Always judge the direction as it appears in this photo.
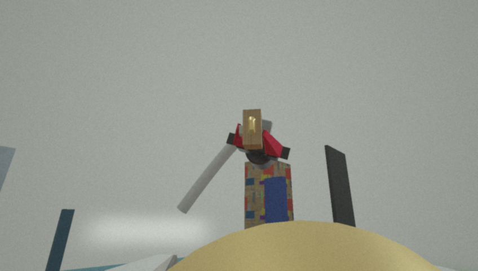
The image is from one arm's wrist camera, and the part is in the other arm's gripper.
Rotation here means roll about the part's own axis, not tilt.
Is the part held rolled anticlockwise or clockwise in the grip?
Anticlockwise
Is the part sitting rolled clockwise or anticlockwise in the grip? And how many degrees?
17° anticlockwise
